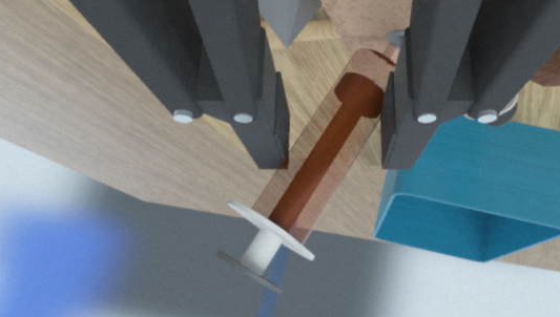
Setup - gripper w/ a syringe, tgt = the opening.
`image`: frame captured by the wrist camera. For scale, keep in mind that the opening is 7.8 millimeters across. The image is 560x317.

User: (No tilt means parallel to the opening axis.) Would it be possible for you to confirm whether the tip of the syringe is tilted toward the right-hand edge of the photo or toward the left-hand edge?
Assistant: It is tilted toward the right-hand edge.
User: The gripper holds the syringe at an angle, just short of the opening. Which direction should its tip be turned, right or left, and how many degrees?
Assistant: Left, 17.7 degrees
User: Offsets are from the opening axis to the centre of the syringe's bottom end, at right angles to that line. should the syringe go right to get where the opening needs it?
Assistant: yes
